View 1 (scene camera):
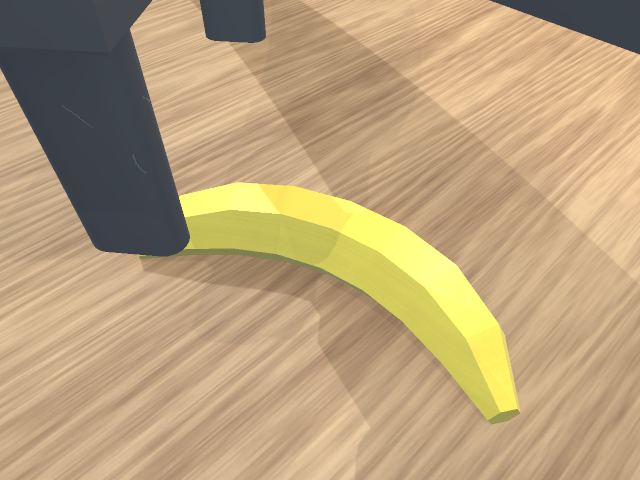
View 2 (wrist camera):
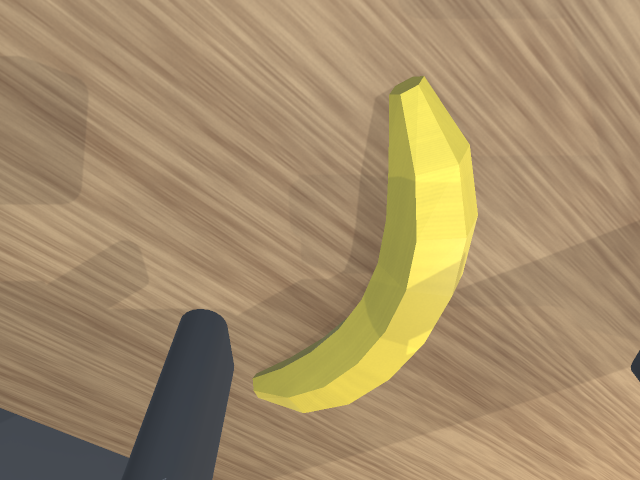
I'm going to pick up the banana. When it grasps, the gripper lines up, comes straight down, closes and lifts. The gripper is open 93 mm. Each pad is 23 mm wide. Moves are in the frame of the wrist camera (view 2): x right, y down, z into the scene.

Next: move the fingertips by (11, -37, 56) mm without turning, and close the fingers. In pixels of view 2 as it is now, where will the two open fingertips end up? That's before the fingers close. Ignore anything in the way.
(294, 201) and (555, 200)

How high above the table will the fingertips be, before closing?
6 mm

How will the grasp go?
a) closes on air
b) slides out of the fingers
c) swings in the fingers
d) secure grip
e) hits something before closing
d

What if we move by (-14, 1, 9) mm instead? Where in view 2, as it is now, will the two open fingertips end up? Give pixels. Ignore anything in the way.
(181, 339) and (557, 336)
